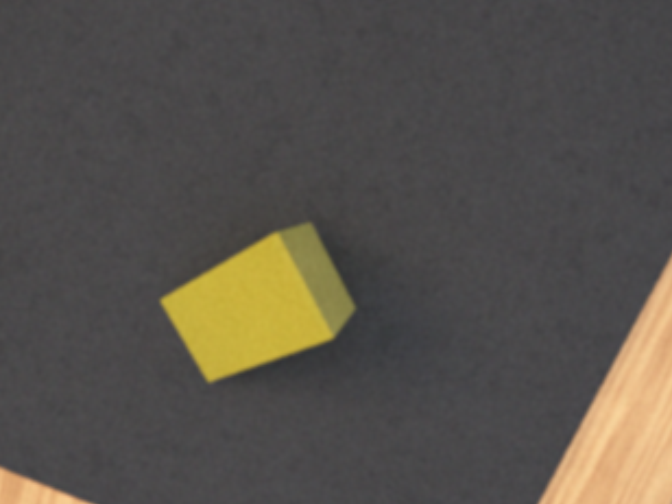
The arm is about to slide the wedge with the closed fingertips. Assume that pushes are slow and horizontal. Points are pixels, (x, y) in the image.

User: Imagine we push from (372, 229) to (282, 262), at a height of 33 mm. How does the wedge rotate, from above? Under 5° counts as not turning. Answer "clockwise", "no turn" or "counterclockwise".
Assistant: counterclockwise
